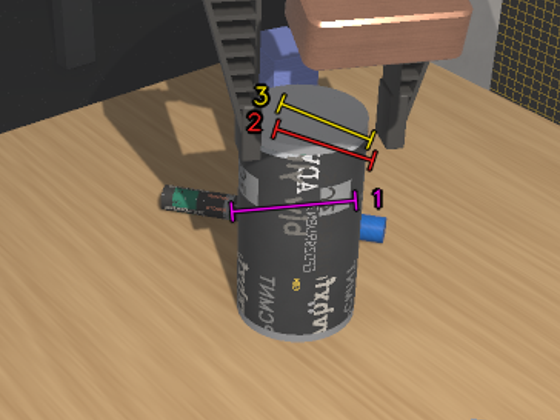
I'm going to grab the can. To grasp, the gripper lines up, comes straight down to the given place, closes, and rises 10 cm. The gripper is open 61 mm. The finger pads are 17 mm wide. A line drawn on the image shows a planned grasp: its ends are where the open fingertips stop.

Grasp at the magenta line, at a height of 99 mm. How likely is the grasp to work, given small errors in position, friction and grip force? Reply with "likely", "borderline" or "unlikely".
unlikely
